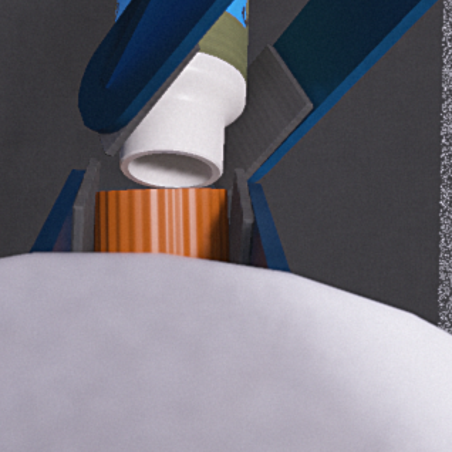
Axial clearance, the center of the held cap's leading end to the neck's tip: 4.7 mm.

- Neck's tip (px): (170,170)
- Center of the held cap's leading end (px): (160,191)
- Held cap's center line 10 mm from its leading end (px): (161,246)
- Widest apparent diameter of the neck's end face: 103 px
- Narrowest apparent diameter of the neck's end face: 41 px
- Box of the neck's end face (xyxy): [118, 148, 221, 190]
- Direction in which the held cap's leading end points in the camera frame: [-0.02, -0.99, 0.13]
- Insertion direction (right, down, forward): [0.07, -0.89, 0.46]
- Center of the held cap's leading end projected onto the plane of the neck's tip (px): (162,167)
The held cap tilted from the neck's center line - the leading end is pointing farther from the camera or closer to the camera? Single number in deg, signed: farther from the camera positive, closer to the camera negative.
-20
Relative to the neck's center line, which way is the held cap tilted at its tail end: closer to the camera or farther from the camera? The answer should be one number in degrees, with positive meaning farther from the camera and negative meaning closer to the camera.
20
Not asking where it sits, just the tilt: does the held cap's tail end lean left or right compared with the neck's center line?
Right
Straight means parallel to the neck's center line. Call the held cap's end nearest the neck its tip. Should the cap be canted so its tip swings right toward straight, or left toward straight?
Right
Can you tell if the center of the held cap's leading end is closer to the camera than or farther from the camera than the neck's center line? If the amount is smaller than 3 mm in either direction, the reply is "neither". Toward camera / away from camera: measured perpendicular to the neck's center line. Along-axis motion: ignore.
neither
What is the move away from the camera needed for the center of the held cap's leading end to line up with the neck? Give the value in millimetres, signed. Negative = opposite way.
1
